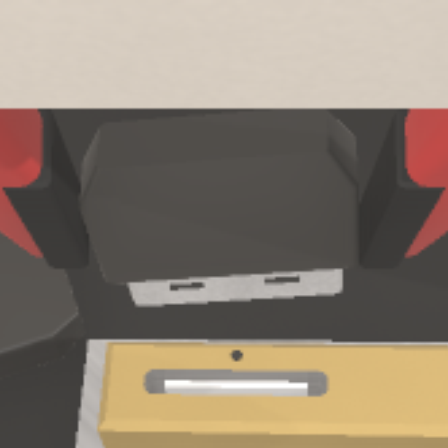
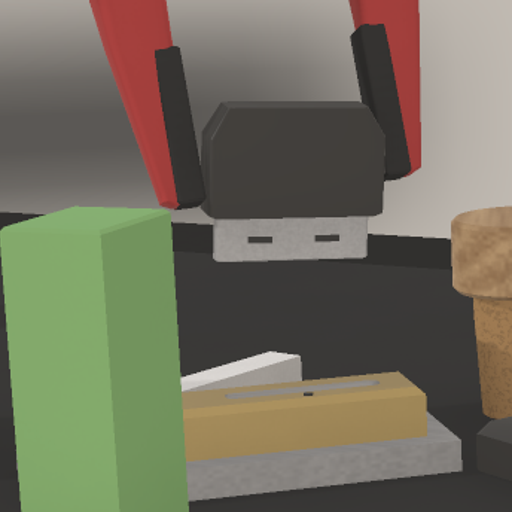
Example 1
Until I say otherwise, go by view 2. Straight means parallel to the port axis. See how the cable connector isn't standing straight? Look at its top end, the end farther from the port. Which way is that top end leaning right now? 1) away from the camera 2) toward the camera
2
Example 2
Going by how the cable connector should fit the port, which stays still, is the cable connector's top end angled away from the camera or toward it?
The top end is angled 4 degrees toward the camera.
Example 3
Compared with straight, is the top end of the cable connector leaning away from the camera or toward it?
Toward
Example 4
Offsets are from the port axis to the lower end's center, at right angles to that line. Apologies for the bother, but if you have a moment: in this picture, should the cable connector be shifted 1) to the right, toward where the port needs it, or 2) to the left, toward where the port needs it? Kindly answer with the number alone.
1
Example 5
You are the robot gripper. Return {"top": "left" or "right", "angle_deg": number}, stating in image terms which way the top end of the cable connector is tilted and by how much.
{"top": "right", "angle_deg": 4}
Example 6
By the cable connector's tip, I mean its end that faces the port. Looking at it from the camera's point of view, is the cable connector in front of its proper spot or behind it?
front
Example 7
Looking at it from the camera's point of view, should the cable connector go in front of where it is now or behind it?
behind
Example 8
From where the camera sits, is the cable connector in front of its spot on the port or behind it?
in front
